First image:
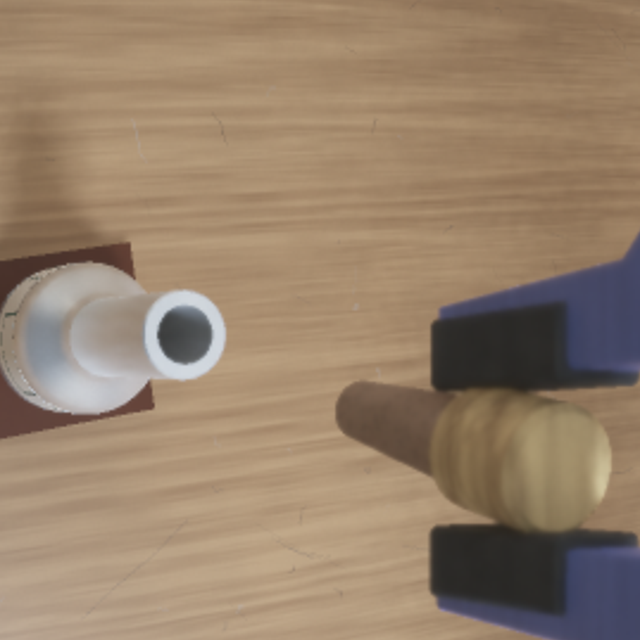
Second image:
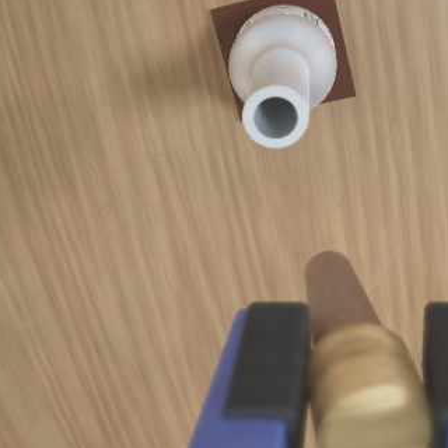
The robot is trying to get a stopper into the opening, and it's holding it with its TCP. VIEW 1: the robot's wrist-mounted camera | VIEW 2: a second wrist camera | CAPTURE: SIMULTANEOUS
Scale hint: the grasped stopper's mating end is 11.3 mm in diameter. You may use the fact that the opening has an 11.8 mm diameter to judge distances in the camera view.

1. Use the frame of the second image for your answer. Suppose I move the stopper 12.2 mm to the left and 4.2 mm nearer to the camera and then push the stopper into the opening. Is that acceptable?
No. Swing the stopper's back end 6° to the left, pivoting on its leading end. Then make that move, and guide it straight in.
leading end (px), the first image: x=361, y=410
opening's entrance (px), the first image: x=185, y=334
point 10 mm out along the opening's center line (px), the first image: x=205, y=334
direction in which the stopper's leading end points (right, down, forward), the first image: [-0.48, -0.18, 0.86]
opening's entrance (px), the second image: x=275, y=117
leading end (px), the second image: x=328, y=272
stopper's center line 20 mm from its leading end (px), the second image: x=346, y=331
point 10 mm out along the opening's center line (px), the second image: x=274, y=129
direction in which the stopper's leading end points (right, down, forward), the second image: [-0.18, -0.54, 0.83]
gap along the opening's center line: 78.7 mm
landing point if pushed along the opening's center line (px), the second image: x=321, y=134
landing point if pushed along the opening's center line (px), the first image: x=159, y=394
